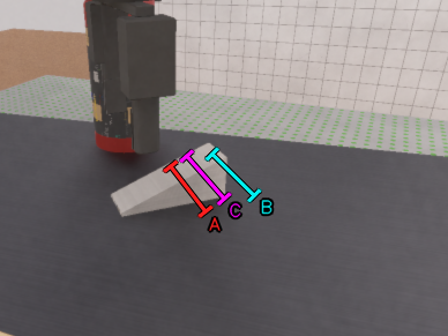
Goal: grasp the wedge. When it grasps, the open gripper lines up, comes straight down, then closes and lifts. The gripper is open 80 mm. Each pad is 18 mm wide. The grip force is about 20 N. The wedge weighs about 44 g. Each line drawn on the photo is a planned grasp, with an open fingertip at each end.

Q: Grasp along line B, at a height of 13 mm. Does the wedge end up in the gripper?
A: No.
